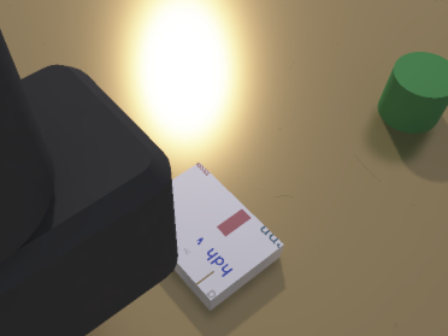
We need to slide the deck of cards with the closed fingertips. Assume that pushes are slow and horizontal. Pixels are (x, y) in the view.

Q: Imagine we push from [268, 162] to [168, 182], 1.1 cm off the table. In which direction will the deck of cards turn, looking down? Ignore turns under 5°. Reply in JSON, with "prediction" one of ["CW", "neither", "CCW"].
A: {"prediction": "CCW"}
